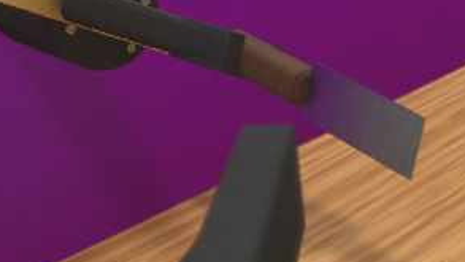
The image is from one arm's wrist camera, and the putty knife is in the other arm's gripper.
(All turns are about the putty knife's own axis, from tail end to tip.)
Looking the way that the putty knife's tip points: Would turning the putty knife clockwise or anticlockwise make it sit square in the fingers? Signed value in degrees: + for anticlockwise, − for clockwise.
+16
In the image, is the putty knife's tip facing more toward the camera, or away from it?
Toward
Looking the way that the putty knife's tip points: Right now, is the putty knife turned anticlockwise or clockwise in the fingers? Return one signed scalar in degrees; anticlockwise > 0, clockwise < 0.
-16
